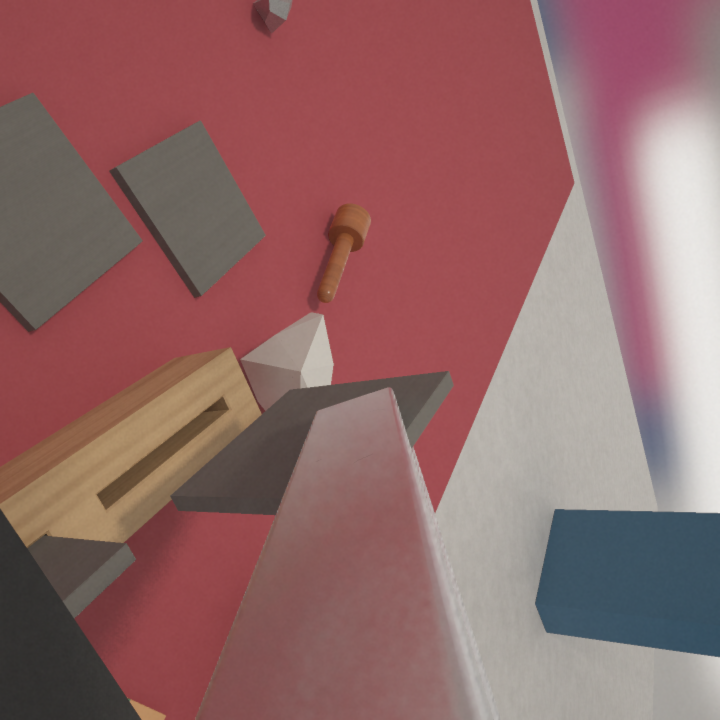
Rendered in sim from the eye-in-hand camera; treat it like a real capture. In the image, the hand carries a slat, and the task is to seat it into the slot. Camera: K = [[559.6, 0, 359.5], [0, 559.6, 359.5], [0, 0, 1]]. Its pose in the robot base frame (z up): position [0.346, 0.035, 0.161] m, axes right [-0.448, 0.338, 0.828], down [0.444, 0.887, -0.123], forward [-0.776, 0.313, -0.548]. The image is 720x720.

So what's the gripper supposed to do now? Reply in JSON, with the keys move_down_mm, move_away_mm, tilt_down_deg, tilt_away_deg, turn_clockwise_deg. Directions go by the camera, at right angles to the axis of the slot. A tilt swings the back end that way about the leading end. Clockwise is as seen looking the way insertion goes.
{"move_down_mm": 0.0, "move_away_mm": 0.0, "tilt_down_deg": 0, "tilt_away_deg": 0, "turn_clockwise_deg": 0}
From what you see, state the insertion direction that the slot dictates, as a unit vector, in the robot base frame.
[0.00, 0.00, -1.00]
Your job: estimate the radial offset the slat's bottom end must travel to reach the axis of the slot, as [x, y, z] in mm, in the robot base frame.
[0.0, 0.0, 0.0]
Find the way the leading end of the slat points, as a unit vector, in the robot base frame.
[0.00, 0.00, -1.00]
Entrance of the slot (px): [172, 446]
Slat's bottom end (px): [240, 442]
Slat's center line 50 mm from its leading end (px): [412, 433]
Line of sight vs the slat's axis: 44 degrees
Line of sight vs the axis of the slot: 38 degrees
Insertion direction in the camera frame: [-0.83, 0.12, 0.55]
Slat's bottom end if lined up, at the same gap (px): [240, 442]
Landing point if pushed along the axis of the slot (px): [172, 446]
